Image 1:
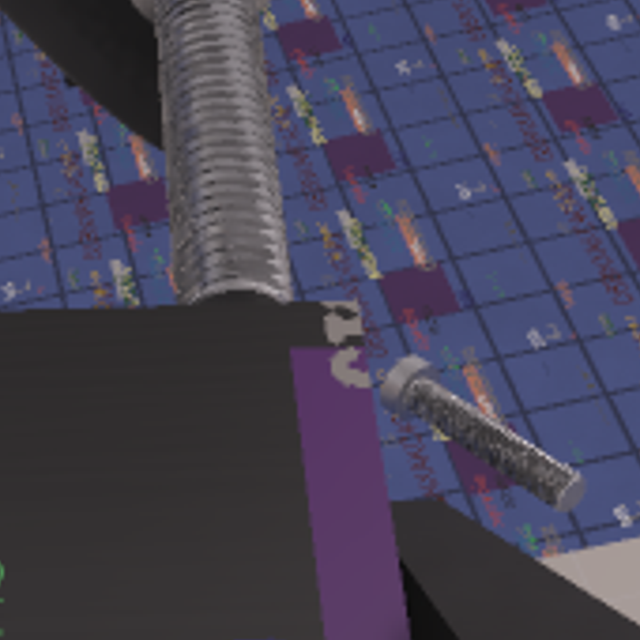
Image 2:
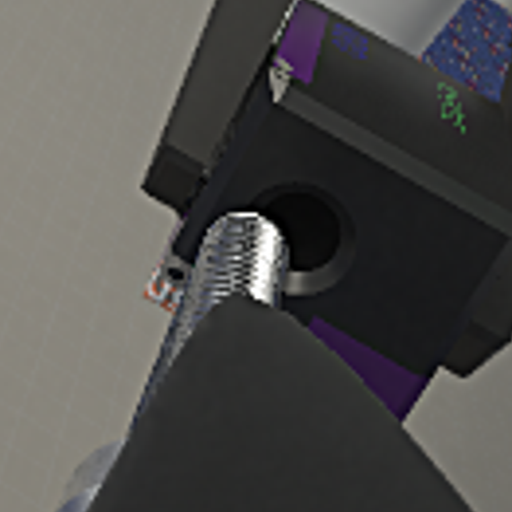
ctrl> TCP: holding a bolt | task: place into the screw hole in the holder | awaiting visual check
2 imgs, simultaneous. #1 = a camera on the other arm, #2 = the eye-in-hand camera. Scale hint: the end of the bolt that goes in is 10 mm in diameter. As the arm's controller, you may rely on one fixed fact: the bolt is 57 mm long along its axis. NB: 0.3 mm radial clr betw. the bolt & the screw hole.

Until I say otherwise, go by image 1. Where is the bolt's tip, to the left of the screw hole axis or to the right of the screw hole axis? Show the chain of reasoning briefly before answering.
Tip at (237, 330), screw hole at (172, 437)
Gap along the axis ≈ 11.4 mm
Pushed straight in, it lands at (247, 433)
Its miss has a component of 74.7 px to the right
Scale that way ≈ 12.91 px/mm
Offset = 74.7 / 12.91 = 5.8 mm
Final answer: right
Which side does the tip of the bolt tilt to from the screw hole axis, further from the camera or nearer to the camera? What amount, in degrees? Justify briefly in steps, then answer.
Tip at (237, 330)
30 mm back along its center line: (215, 102)
If it were straight, that would be at (215, 102)
The difference has a component of 0.0 px further from the camera
At about 8.87 px/mm, that's 0.0 / 8.87 = 0.0 mm
Its tail end leans asin(0.0 / 30) = 0° that way
Final answer: 0°
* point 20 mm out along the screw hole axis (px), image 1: (161, 263)
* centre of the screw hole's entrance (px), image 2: (297, 238)
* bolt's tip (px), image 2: (245, 251)
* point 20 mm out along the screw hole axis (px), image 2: (281, 312)
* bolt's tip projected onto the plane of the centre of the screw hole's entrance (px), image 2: (257, 213)
